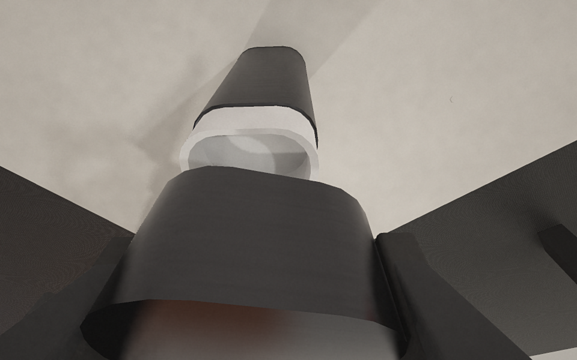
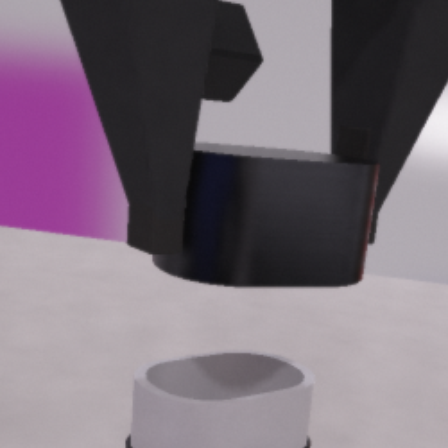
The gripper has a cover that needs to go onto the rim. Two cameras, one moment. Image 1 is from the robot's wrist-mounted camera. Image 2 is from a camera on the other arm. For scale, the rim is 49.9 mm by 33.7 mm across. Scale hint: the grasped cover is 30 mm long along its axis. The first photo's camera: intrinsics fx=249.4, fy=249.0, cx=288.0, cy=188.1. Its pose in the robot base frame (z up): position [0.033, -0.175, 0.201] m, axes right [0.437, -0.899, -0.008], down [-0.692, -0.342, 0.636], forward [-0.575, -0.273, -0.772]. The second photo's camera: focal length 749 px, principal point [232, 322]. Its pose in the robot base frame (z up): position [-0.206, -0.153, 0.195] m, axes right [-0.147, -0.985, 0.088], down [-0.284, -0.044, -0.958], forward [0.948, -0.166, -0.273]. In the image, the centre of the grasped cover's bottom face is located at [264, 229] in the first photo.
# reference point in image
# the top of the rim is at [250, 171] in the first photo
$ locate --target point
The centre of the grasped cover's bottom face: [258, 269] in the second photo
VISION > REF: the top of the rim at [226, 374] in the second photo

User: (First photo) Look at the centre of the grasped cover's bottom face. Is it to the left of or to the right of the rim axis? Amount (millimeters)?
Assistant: 7.3 mm right
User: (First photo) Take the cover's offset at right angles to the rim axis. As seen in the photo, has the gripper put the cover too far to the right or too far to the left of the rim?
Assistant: It has put it too far to the right.
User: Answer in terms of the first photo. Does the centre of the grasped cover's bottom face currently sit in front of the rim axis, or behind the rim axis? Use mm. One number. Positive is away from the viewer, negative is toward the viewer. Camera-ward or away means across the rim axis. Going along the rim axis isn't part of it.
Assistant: -2.1
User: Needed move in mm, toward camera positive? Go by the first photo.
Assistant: -2.1 mm
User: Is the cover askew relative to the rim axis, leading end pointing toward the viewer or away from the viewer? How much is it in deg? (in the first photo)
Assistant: 1 degree toward
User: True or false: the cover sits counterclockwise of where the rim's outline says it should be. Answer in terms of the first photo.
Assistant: False.
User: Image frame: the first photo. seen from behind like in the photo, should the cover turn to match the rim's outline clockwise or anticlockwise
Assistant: anticlockwise
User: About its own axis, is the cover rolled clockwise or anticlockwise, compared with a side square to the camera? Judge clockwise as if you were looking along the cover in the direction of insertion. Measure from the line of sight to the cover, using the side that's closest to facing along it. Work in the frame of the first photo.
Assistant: Clockwise
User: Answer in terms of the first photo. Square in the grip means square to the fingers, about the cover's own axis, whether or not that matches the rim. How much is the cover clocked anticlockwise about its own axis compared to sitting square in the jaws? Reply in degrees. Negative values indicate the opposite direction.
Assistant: -14
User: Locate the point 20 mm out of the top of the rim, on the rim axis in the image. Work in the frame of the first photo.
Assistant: [241, 210]
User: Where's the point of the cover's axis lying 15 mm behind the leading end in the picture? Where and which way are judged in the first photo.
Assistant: [259, 279]
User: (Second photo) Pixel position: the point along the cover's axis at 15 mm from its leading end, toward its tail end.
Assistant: [264, 211]
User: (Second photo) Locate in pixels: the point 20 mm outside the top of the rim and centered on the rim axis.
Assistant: [233, 301]
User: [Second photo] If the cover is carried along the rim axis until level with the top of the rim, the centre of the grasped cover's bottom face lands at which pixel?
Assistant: [248, 370]
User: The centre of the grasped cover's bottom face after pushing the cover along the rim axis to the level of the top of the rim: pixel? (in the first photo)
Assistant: [270, 170]
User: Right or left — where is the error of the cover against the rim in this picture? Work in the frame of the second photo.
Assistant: Right
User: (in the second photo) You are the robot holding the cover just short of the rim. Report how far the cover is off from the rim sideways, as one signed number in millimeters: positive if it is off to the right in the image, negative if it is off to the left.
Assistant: +5.7 mm
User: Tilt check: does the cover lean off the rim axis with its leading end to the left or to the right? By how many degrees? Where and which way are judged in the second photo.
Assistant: 1 degree left
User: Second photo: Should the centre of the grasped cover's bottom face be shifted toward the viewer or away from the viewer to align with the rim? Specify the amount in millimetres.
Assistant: 5.0 mm toward
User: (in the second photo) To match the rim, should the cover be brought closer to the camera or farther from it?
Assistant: Closer
